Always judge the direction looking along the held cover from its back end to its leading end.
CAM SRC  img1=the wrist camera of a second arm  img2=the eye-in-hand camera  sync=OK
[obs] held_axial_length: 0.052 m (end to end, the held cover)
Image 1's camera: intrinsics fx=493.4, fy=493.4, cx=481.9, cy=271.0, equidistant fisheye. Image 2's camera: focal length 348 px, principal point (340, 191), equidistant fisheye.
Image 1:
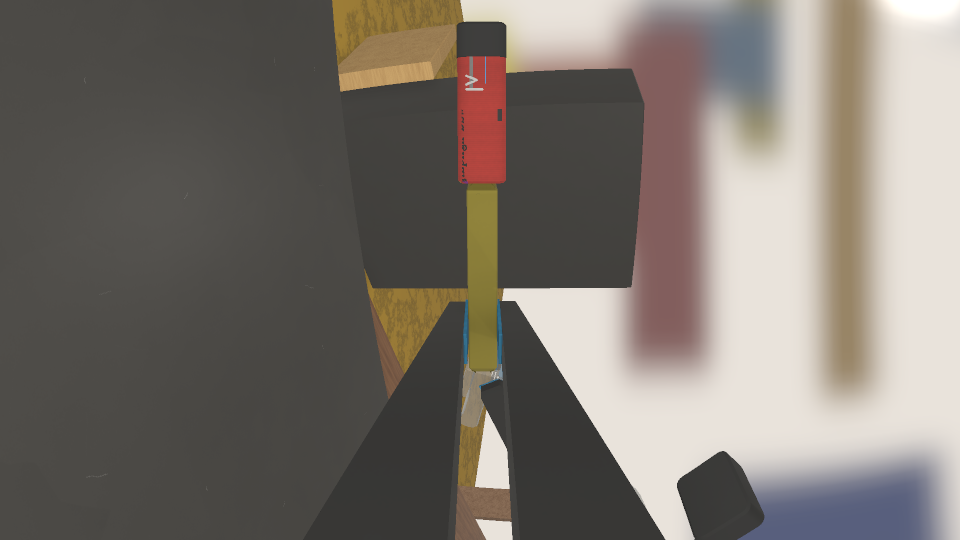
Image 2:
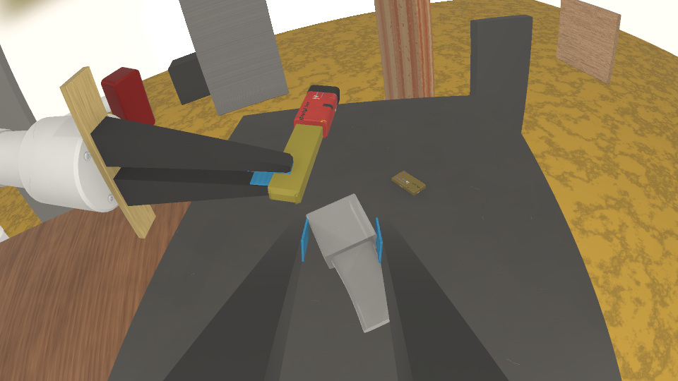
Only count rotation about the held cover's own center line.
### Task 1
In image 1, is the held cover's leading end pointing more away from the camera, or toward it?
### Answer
Toward
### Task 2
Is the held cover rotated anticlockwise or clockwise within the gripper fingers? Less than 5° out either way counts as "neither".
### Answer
Anticlockwise
